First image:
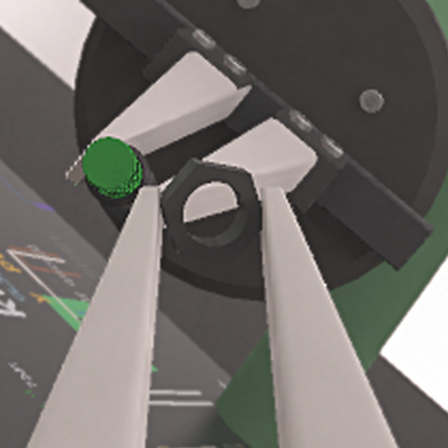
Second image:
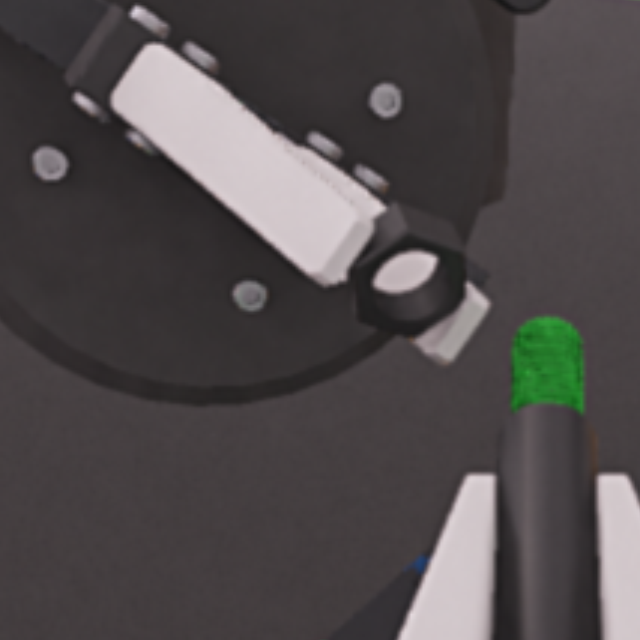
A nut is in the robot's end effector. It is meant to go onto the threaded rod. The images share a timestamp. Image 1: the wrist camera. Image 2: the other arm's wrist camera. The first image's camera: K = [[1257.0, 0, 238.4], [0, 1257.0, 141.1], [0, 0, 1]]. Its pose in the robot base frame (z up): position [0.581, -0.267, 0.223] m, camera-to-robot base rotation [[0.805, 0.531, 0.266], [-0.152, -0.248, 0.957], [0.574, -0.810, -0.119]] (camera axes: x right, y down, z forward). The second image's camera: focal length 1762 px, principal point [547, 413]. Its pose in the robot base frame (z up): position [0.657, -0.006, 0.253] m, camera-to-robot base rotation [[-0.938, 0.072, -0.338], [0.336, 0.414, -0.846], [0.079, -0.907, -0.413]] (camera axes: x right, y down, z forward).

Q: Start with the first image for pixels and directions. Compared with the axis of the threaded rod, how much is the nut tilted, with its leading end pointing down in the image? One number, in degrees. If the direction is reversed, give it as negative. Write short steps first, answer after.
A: Leading end at [206, 207]
10 mm back along its center line: [224, 222]
If it were straight, that would be at [206, 199]
The difference has a component of 22.3 px down in the image
At about 10.21 px/mm, that's 22.3 / 10.21 = 2.2 mm
Its tail end leans asin(2.2 / 10) = 13° that way, so its leading end points up in the image
Answer: -13

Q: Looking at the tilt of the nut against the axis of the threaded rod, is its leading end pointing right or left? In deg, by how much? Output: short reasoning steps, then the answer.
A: Leading end at [206, 207]
10 mm back along its center line: [224, 222]
If it were straight, that would be at [206, 199]
The difference has a component of 17.7 px right
At about 10.22 px/mm, that's 17.7 / 10.22 = 1.7 mm
Its tail end leans asin(1.7 / 10) = 10° that way, so its leading end points left
Answer: 10° left

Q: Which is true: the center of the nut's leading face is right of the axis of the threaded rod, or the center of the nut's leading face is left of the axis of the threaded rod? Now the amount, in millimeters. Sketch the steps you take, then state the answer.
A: Leading end at [206, 207], threaded rod at [108, 163]
Gap along the axis ≈ 4.0 mm
Pushed straight on, it lands at [206, 209]
Its miss has a component of 98.8 px right
Scale that way ≈ 9.18 px/mm
Offset = 98.8 / 9.18 = 10.8 mm
Answer: 10.8 mm right

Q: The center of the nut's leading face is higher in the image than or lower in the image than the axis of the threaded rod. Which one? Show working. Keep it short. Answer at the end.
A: Leading end at [206, 207], threaded rod at [108, 163]
Gap along the axis ≈ 4.0 mm
Pushed straight on, it lands at [206, 209]
Its miss has a component of 46.3 px down in the image
Scale that way ≈ 9.14 px/mm
Offset = 46.3 / 9.14 = 5.1 mm
Answer: lower

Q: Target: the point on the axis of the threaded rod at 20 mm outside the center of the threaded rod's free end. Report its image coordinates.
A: [91, 140]

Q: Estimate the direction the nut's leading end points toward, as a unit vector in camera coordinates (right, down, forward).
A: [-0.19, -0.10, 0.98]

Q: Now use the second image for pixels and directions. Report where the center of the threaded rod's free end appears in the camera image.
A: [547, 344]

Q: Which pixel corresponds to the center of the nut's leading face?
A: [411, 287]

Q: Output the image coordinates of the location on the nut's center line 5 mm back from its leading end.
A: [399, 259]

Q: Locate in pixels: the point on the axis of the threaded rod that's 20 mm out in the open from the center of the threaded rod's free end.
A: [547, 219]

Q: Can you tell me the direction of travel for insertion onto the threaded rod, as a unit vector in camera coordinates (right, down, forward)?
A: [0.00, 0.61, -0.79]

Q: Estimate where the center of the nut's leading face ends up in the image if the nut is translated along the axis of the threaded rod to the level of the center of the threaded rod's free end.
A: [408, 314]

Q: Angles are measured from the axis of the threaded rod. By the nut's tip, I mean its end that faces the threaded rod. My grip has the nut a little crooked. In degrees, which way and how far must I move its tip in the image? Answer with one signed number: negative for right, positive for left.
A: 16°
